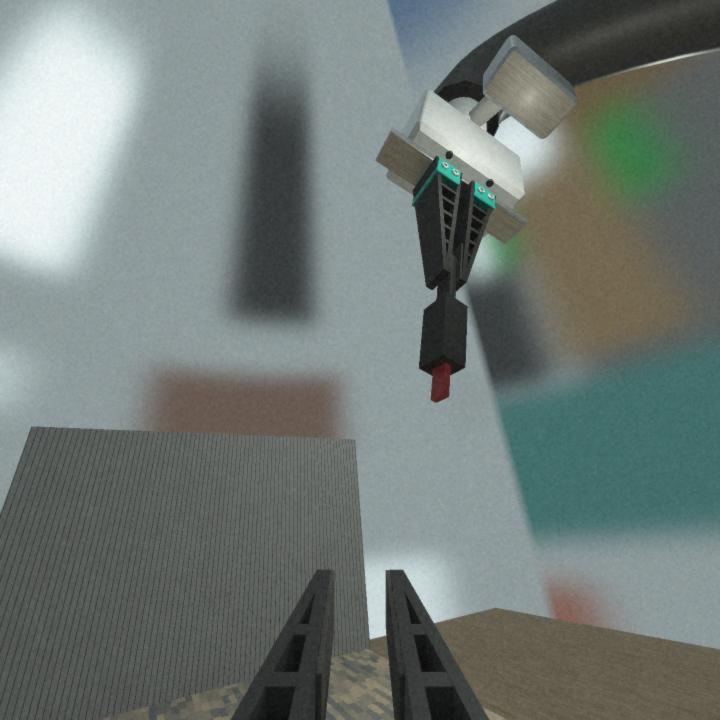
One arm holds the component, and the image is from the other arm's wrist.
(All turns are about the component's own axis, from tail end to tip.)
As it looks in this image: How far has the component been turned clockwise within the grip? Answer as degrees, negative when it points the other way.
5.4
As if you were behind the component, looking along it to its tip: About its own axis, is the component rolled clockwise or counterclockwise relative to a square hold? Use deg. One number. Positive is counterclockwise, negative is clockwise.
5.4
